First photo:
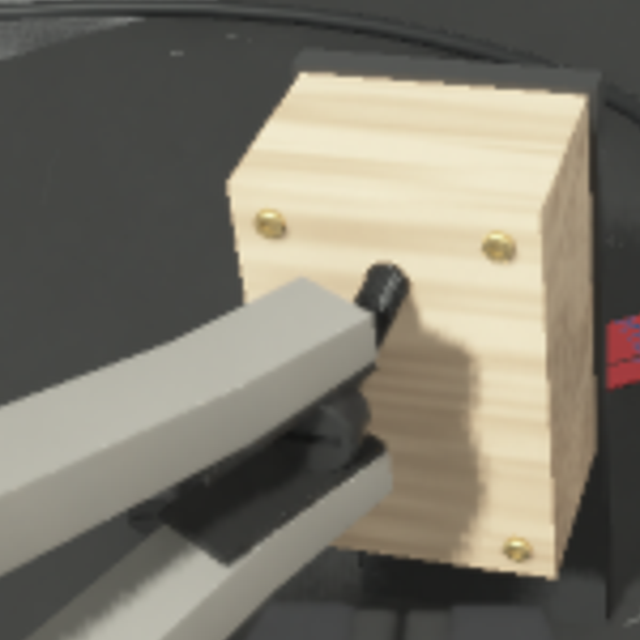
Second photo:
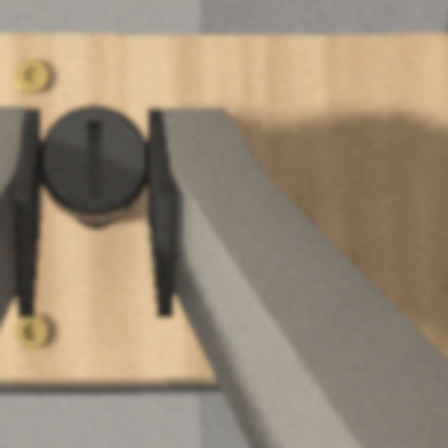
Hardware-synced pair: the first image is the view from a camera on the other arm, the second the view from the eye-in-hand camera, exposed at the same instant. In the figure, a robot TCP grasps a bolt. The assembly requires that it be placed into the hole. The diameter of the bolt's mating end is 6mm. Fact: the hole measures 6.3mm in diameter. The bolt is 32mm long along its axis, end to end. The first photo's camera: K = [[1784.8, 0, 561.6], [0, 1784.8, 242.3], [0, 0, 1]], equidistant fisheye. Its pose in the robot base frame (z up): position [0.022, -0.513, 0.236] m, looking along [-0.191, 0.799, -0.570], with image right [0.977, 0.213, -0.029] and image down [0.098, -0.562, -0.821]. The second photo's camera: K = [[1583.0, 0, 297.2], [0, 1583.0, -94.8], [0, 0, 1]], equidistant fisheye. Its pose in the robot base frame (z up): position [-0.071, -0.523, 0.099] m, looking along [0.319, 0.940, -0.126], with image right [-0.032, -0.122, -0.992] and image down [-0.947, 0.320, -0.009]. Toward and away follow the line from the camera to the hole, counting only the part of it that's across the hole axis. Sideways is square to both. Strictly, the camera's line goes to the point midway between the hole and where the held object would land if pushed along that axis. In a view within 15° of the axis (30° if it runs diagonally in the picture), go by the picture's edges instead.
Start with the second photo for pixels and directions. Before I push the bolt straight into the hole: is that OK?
Yes. It's lined up and straight, so guide it straight in.
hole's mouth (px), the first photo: (388, 281)
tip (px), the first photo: (387, 282)
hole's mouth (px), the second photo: (95, 203)
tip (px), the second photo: (95, 203)
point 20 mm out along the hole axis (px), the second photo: (95, 178)
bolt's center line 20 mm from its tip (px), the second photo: (94, 177)
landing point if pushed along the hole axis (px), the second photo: (95, 203)
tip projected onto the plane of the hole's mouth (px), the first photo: (388, 281)
